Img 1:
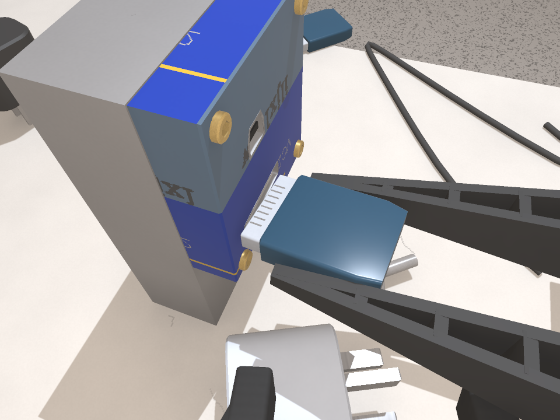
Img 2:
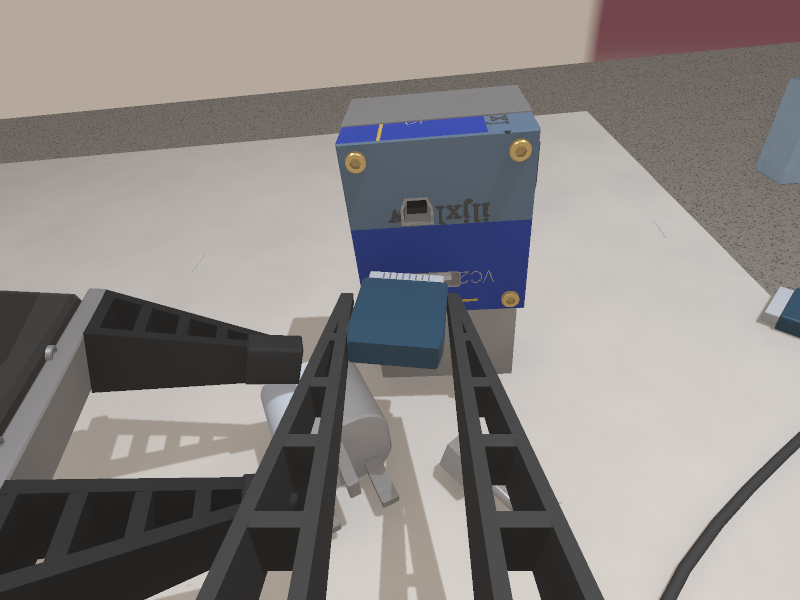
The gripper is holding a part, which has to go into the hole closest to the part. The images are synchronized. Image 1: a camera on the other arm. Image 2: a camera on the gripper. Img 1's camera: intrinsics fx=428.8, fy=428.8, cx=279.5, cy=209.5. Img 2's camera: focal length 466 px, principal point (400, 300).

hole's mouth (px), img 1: (262, 197)
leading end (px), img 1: (261, 208)
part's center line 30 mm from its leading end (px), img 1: (360, 242)
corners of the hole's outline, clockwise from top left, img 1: (277, 160), (278, 173), (246, 237), (244, 226)
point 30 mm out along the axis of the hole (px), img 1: (358, 226)
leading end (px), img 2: (406, 279)
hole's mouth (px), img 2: (422, 280)
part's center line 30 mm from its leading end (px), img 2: (396, 334)
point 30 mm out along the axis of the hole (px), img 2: (422, 338)
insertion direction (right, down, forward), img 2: [0.04, -0.62, 0.78]
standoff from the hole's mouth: 2.1 mm
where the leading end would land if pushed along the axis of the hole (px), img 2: (407, 276)
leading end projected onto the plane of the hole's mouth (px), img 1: (255, 206)

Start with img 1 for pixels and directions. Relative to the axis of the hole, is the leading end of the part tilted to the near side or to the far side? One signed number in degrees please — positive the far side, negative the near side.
5

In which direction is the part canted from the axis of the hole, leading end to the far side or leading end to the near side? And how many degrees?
far side, 5°

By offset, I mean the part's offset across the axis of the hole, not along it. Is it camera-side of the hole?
Yes.

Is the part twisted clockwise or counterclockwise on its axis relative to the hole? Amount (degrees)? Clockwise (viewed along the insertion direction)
clockwise, 5°

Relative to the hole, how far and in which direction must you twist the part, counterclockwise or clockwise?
Twist it 5° counterclockwise.

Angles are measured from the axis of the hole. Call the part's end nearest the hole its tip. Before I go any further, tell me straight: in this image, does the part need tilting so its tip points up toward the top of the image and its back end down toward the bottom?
No

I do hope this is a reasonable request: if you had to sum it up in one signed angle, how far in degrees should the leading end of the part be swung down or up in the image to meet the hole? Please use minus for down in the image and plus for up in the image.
-2°
